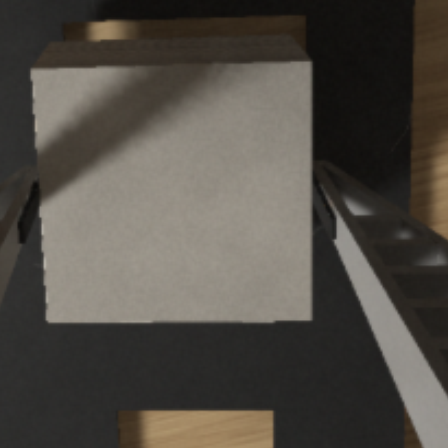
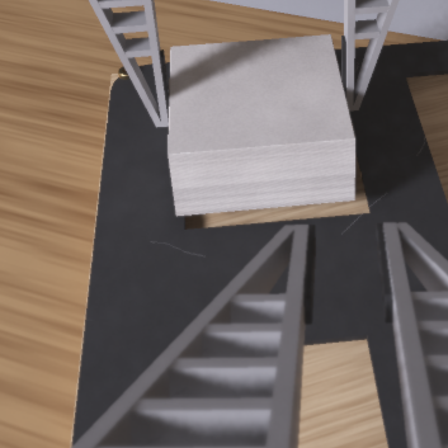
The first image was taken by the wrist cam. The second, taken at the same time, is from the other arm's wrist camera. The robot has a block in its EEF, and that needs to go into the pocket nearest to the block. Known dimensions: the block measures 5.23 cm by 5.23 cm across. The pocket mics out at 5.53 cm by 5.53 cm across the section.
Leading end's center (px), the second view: x=259, y=149
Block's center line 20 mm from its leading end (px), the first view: x=174, y=189
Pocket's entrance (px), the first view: x=187, y=136
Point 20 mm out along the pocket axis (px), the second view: x=268, y=109
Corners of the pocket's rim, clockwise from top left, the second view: x=184, y=111, x=344, y=98, x=370, y=212, x=184, y=229

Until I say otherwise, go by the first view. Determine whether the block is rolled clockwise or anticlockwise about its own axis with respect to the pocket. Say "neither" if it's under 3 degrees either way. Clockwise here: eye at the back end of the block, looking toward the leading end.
neither

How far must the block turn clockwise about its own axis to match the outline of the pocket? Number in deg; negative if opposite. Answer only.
0.0
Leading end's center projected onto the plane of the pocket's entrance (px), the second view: x=260, y=162
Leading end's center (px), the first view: x=172, y=152
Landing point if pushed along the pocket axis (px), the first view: x=172, y=143
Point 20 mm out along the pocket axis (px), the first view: x=190, y=170
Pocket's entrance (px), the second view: x=271, y=158
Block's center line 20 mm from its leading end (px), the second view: x=256, y=99

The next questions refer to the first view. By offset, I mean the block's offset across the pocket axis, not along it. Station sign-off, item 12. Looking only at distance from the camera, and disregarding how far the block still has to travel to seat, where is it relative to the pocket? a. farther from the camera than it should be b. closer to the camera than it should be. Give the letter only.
a
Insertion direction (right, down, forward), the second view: [0.03, 0.83, 0.55]

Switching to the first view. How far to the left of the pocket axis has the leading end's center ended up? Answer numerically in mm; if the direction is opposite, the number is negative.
+3.5
